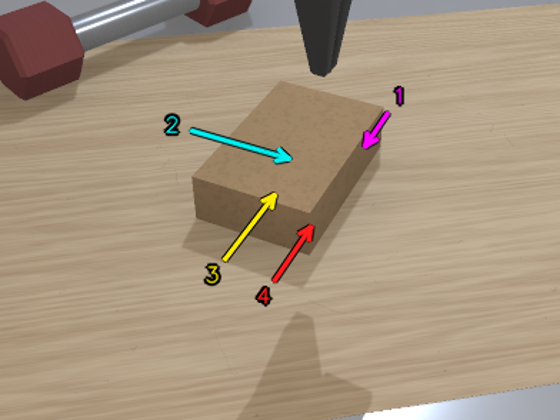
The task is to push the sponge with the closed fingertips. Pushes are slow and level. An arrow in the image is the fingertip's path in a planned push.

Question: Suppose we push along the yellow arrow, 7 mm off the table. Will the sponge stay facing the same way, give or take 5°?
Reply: Yes
